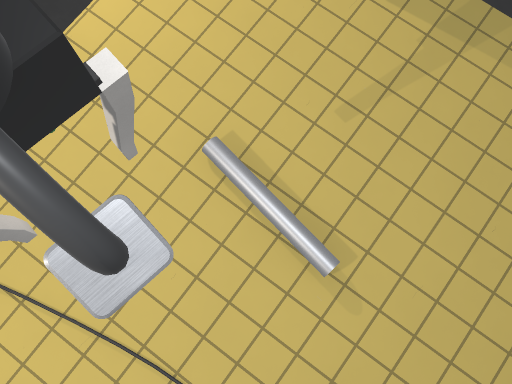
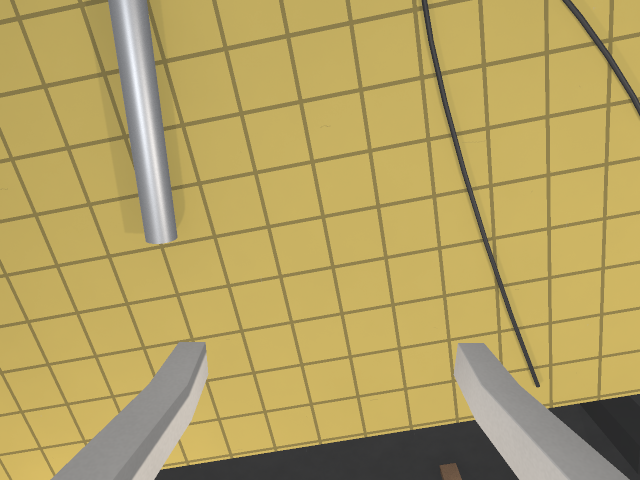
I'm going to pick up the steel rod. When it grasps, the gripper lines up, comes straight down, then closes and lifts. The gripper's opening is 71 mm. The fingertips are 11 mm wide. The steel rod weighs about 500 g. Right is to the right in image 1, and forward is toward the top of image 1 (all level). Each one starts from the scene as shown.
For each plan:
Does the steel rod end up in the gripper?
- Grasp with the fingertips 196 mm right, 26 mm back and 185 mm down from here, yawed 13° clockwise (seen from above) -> No.
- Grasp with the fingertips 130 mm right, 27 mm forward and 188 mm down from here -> Yes.
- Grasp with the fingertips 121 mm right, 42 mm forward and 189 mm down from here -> Yes.
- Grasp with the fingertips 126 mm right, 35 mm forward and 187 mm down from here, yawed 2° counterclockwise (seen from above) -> Yes.
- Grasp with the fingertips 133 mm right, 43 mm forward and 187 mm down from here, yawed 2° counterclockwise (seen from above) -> Yes.
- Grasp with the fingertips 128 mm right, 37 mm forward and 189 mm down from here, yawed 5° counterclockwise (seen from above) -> Yes.
